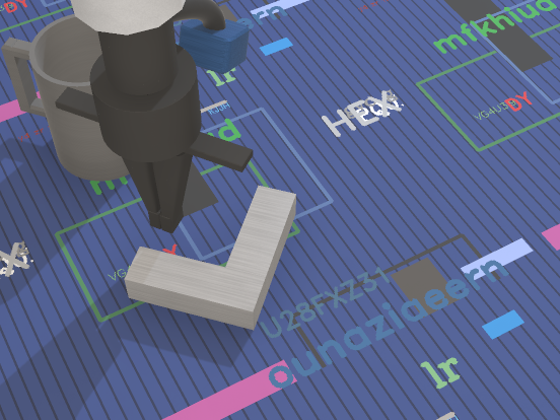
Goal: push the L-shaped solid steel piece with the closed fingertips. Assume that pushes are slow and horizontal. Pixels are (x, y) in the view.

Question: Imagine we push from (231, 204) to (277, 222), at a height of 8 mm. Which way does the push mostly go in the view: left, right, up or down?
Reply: right

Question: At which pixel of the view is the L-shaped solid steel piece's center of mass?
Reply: (226, 265)

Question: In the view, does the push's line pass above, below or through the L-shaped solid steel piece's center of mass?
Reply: Above it

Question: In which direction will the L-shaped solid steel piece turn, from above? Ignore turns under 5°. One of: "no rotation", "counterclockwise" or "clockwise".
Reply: clockwise
